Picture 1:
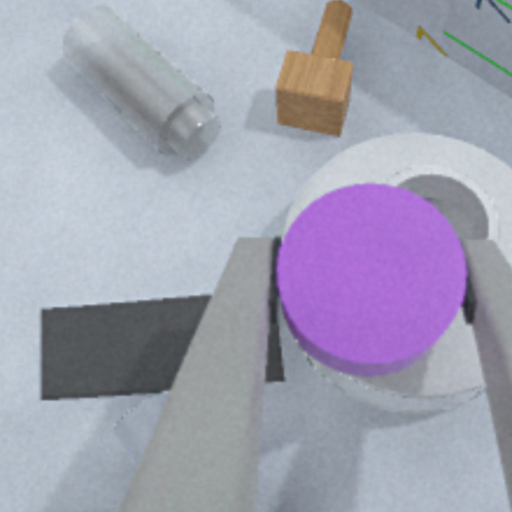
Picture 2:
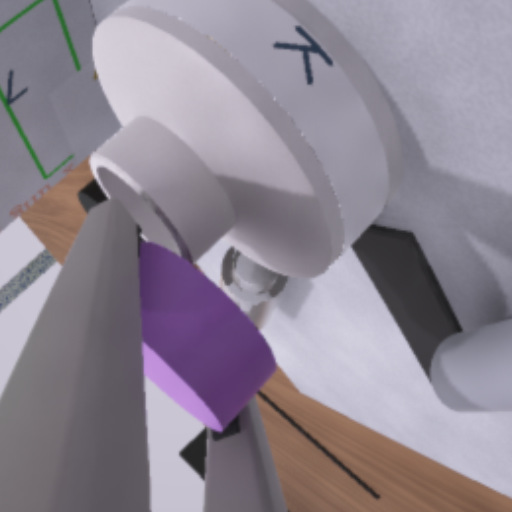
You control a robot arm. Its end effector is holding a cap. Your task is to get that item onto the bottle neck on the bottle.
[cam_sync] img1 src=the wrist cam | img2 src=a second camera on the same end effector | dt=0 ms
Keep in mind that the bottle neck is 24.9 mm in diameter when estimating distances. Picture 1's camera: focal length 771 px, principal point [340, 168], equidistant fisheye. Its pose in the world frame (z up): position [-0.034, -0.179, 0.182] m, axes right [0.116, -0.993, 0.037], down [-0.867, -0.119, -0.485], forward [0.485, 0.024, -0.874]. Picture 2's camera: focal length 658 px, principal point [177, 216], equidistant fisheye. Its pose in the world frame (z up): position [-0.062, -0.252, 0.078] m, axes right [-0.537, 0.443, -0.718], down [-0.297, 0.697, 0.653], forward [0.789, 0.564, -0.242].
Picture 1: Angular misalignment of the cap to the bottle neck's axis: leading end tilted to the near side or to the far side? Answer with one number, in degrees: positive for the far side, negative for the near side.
4
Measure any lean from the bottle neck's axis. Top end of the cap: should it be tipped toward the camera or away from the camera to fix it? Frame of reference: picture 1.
away
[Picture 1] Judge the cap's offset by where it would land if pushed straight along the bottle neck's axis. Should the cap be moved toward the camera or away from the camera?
away from the camera
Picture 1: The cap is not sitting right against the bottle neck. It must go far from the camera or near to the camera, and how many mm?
Far from the camera, by 18 mm.
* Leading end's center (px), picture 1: [366, 291]
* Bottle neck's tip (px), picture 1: [434, 223]
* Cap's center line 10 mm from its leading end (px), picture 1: [371, 274]
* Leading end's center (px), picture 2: [205, 308]
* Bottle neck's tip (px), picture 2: [137, 213]
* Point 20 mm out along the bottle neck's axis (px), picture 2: [47, 294]
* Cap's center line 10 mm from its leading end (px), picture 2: [161, 355]
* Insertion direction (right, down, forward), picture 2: [0.72, -0.65, 0.24]
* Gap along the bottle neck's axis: 4 mm
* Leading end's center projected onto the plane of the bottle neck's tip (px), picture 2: [222, 293]
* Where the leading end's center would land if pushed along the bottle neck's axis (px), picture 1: [365, 298]
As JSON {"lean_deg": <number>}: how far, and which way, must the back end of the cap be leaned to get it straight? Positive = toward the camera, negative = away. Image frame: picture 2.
{"lean_deg": -4}
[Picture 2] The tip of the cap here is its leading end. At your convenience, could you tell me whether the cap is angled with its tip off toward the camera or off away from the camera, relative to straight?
Away
